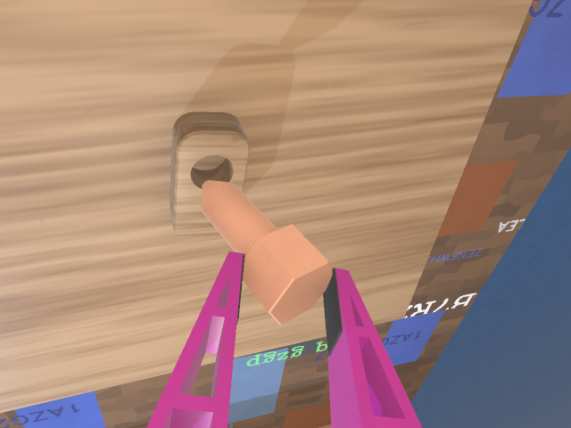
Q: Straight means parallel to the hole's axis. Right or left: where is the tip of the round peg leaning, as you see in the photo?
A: left

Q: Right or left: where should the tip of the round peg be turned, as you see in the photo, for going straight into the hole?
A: right

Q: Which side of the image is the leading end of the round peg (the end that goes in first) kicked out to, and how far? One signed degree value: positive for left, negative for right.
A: 19.3°

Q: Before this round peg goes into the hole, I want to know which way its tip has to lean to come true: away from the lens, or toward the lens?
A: Away from the lens

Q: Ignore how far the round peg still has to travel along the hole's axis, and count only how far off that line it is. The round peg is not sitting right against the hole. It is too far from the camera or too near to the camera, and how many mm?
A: Too near to the camera, by 1.6 mm.

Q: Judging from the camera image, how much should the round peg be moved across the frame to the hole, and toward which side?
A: 3.2 mm toward the right

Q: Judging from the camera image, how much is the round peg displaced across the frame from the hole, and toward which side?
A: 3.2 mm toward the left

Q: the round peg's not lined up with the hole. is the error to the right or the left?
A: to the left
